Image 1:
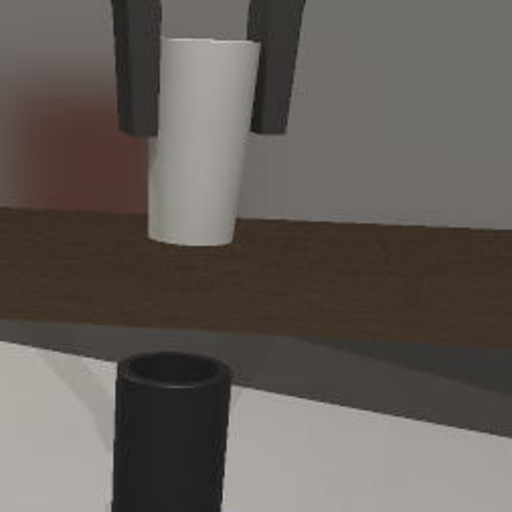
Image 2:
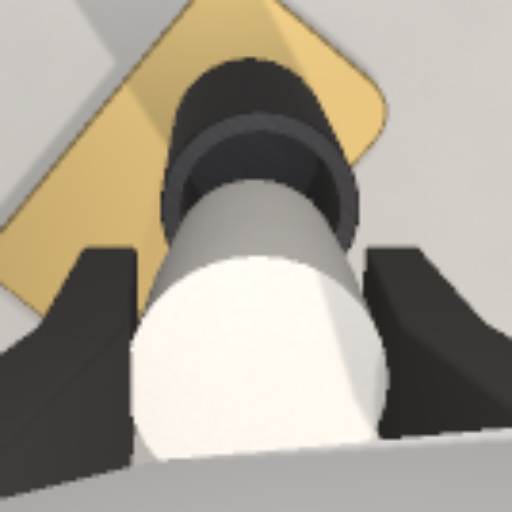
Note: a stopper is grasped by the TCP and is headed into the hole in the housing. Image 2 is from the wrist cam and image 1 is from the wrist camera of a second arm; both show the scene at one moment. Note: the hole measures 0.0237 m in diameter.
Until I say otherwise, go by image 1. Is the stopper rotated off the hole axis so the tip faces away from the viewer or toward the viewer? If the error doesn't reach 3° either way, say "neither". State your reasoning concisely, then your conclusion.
If it were straight, the stopper would be seen about 80° from end-on
It's seen about 80° from end-on
Its rear end leans 80 - 80 = 0°
=> neither
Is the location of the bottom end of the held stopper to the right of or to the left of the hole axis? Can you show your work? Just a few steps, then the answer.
Tip at [190, 237], hole at [174, 368]
Gap along the axis ≈ 33.1 mm
Pushed straight in, it lands at [182, 369]
Its miss has a component of 8.2 px to the right
Scale that way ≈ 3.93 px/mm
Offset = 8.2 / 3.93 = 2.1 mm
=> right
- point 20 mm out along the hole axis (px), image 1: [178, 290]
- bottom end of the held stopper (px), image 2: [254, 259]
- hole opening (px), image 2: [260, 209]
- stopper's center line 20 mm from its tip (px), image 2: [255, 307]
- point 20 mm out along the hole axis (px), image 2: [265, 243]
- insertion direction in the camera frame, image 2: [0.01, -0.34, 0.94]
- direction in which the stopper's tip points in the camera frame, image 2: [0.03, -0.34, 0.94]
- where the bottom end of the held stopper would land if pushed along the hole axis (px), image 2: [248, 200]
